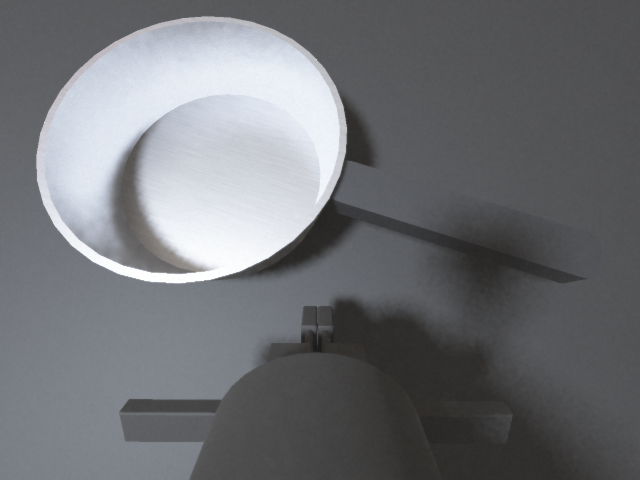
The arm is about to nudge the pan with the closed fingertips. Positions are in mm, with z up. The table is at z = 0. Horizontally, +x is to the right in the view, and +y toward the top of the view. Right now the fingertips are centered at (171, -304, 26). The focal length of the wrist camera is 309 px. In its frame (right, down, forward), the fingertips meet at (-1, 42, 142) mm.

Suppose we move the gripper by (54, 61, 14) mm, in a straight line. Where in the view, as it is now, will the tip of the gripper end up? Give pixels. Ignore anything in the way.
(431, 198)

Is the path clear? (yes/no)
no

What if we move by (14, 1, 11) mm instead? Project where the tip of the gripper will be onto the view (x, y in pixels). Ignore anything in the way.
(350, 328)

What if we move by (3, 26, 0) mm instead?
(323, 275)

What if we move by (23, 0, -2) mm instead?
(366, 331)

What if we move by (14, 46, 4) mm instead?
(345, 234)

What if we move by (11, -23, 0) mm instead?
(342, 385)
